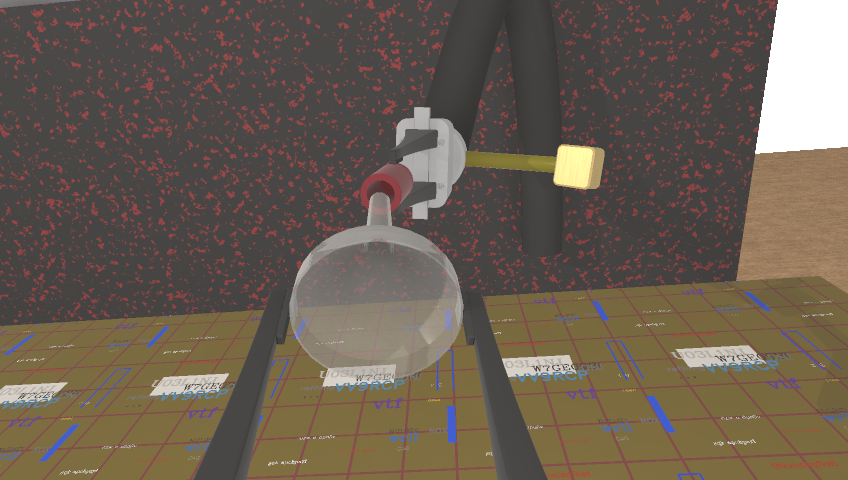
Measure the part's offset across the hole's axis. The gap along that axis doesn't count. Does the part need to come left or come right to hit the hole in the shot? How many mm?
Left, 1 mm
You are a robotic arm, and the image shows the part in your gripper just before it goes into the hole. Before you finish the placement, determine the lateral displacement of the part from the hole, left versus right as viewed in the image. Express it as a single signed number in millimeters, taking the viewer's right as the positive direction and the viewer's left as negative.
+1 mm
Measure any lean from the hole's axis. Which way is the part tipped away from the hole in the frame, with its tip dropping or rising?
rising
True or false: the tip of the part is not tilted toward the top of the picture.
False
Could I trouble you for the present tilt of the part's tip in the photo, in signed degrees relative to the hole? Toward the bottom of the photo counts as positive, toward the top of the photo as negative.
-11.9°
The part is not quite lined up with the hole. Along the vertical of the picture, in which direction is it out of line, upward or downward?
Downward
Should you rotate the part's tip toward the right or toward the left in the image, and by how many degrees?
Toward the right, 11.1°
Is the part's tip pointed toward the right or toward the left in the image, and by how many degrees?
Toward the left, 11.1°
